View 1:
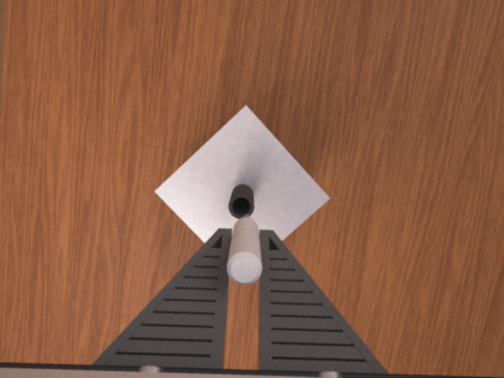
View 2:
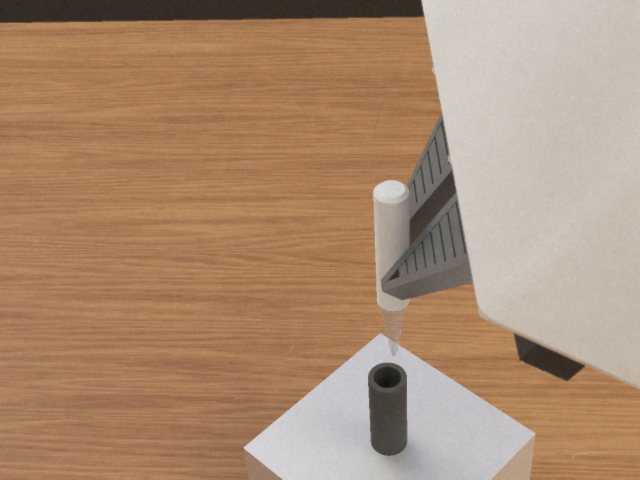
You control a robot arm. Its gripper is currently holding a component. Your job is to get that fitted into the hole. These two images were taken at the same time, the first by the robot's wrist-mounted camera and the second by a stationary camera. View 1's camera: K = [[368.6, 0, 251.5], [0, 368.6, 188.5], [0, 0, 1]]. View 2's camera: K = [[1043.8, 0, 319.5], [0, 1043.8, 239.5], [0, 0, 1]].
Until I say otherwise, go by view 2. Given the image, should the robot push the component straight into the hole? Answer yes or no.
No. Shift the component 2.0 mm left and 2.4 mm closer to the camera. Then slide it straight in.
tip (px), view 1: (246, 215)
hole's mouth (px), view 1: (241, 206)
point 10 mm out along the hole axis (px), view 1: (240, 211)
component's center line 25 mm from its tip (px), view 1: (245, 232)
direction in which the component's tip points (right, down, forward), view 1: [-0.01, -0.15, 0.99]
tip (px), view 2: (394, 354)
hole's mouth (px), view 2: (387, 377)
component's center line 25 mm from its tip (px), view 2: (393, 290)
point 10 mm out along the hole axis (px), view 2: (386, 353)
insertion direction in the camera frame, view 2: [0.06, 0.74, 0.67]
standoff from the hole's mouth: 6.9 mm
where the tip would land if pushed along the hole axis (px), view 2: (394, 370)
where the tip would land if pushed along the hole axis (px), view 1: (246, 211)
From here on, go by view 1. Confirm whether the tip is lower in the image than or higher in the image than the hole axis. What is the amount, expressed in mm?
2.3 mm lower
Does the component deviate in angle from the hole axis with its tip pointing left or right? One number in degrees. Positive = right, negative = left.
0
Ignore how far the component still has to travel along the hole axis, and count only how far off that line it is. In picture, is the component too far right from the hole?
Yes
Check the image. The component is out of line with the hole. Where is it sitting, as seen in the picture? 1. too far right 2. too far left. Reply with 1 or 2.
1
